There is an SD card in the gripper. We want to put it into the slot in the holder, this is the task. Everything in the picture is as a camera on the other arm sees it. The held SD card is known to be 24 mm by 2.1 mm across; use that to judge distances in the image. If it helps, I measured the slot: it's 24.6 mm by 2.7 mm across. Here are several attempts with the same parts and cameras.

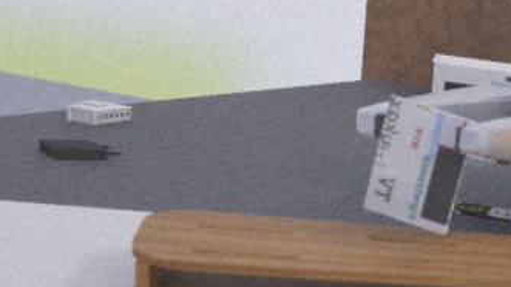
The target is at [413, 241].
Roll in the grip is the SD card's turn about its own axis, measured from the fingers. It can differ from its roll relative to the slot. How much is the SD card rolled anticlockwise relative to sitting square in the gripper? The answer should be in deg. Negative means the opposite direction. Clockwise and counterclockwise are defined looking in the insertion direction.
+17

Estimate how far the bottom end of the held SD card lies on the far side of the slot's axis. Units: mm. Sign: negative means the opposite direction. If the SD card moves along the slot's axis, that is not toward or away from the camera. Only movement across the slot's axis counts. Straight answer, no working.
-8

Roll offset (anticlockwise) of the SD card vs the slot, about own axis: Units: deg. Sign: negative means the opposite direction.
-24

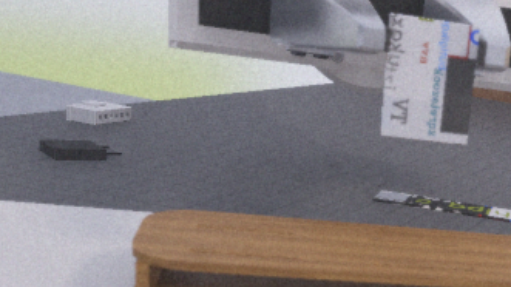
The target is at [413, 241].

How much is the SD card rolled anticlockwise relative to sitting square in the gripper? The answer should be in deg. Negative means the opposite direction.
0

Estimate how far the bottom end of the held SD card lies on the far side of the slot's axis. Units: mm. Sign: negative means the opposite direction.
0

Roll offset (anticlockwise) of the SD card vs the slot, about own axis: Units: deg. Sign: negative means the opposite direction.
0

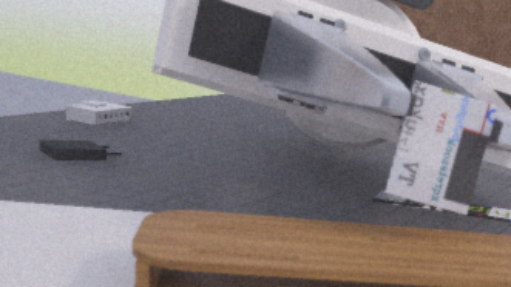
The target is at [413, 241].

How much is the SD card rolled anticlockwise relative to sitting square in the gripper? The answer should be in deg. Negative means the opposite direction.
-4

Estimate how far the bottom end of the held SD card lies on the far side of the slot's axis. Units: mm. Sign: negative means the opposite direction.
+1

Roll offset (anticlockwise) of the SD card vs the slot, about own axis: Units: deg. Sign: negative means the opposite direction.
0

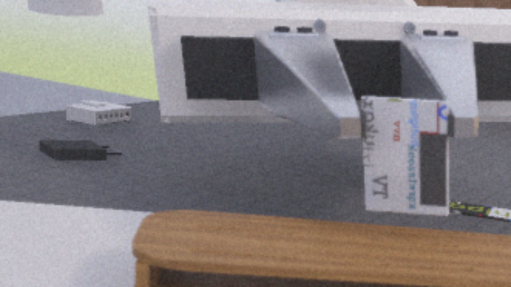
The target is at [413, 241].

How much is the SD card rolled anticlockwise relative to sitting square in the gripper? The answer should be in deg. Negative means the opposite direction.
-22

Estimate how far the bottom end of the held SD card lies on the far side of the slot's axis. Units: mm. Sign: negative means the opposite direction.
+2

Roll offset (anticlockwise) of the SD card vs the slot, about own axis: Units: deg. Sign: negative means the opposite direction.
-22

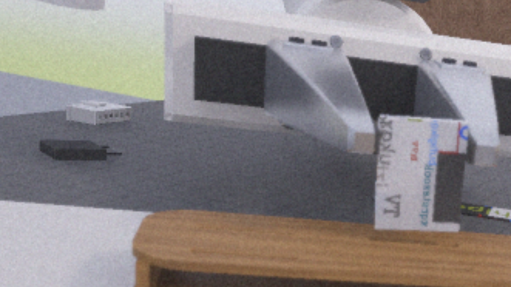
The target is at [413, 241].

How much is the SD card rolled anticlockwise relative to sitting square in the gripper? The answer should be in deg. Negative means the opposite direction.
0

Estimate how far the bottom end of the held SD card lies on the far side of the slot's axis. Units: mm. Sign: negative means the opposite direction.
-2

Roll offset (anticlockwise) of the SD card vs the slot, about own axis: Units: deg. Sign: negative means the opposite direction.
0
